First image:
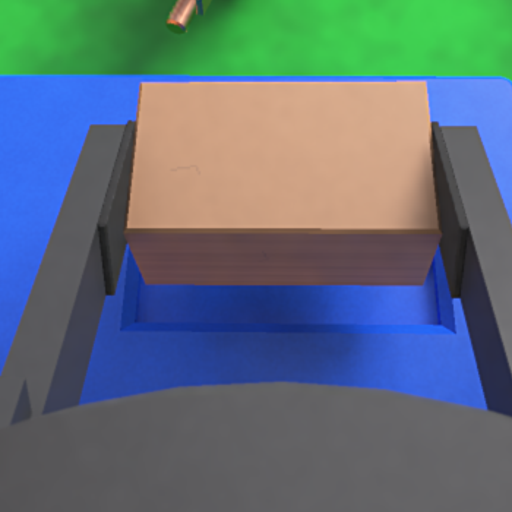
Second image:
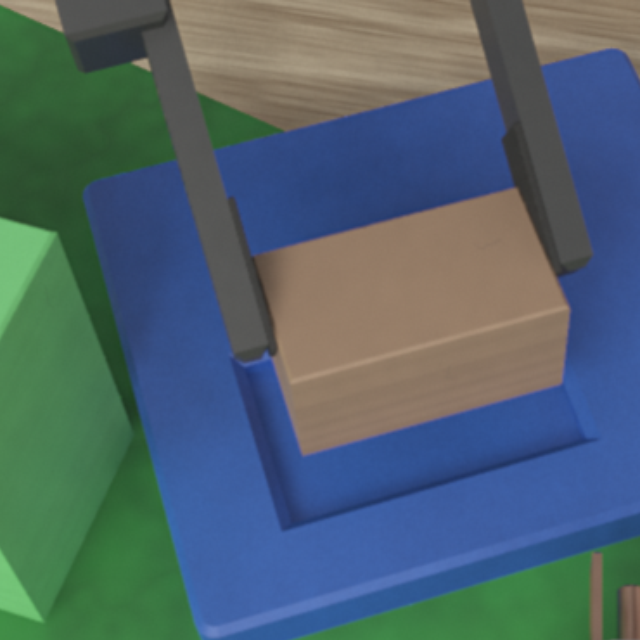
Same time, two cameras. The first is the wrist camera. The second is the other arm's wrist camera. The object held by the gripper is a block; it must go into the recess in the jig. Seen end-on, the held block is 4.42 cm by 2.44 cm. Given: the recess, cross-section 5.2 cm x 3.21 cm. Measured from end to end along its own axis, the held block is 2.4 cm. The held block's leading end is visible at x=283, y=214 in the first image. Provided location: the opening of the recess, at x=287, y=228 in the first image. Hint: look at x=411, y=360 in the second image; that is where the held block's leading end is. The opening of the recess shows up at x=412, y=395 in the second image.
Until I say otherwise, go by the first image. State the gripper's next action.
It's lined up and straight, so guide it straight in.
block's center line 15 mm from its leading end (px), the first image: x=282, y=176
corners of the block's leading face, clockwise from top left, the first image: x=161, y=151, x=407, y=151, x=418, y=283, x=150, y=282
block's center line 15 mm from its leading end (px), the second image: x=409, y=310
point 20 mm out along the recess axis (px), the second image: x=407, y=333
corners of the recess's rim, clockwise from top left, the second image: x=242, y=360, x=525, y=282, x=586, y=432, x=290, y=518
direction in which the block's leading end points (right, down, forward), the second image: [0.00, 0.47, 0.88]
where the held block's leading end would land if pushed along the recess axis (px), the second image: x=413, y=389
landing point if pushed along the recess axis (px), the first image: x=283, y=234
